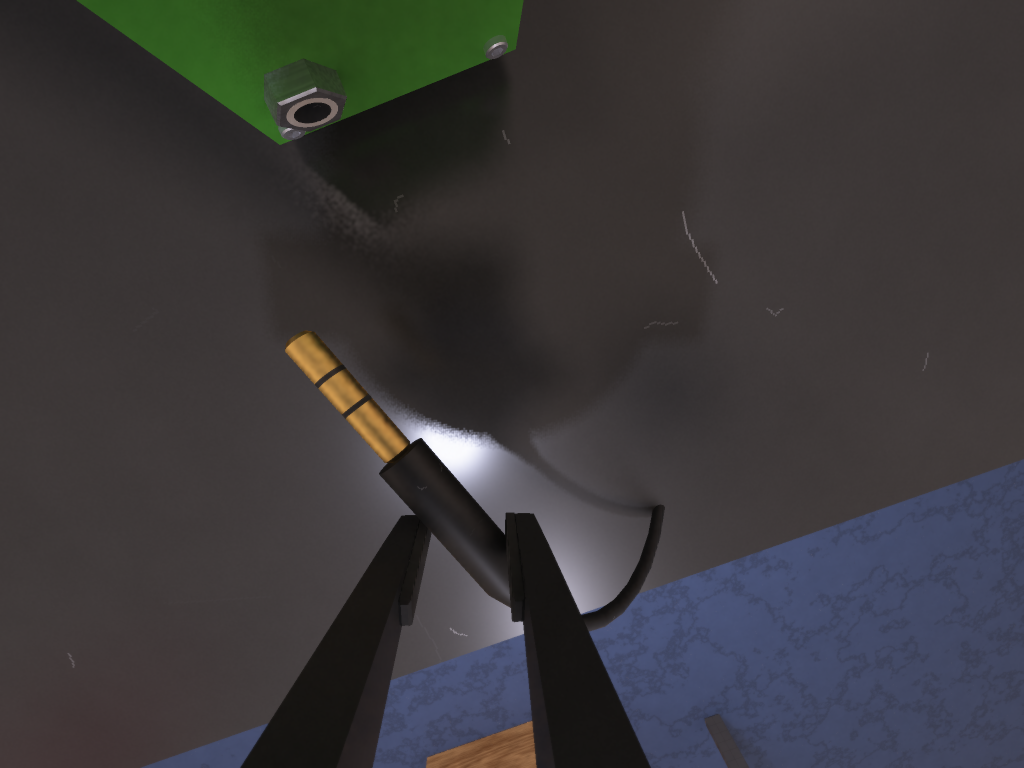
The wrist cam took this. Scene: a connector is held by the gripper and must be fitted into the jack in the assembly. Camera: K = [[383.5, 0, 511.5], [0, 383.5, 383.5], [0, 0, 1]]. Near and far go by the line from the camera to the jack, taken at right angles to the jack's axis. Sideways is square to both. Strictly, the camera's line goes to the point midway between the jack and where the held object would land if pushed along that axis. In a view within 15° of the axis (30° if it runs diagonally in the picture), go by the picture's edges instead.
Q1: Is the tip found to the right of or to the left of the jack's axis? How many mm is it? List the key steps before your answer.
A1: Tip at x=296, y=337, jack at x=312, y=113
Gap along the axis ≈ 37.4 mm
Pushed straight in, it lands at x=181, y=126
Its miss has a component of 126.5 px to the left
Scale that way ≈ 6.06 px/mm
Offset = 126.5 / 6.06 = 20.9 mm
Final answer: Left, 20.9 mm
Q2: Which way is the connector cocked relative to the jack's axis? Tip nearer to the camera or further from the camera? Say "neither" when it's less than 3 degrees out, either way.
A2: Further
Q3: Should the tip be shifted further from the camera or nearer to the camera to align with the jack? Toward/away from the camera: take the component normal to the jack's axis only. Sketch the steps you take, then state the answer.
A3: Tip at x=296, y=337, jack at x=312, y=113
Gap along the axis ≈ 37.4 mm
Pushed straight in, it lands at x=181, y=126
Its miss has a component of 15.2 px nearer to the camera
Scale that way ≈ 3.23 px/mm
Offset = 15.2 / 3.23 = 4.7 mm
Final answer: Further
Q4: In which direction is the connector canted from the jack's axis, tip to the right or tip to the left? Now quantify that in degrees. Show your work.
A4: Tip at x=296, y=337
50 mm back along its center line: x=462, y=526
If it were straight, that would be at x=409, y=544
The difference has a component of 58.6 px to the right
At about 4.88 px/mm, that's 58.6 / 4.88 = 12.0 mm
Its back end leans asin(12.0 / 50) = 14° that way, so its tip points to the left
Final answer: Left, 14 degrees
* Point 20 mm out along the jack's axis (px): x=361, y=218
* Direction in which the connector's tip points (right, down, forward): [-0.61, -0.78, -0.16]
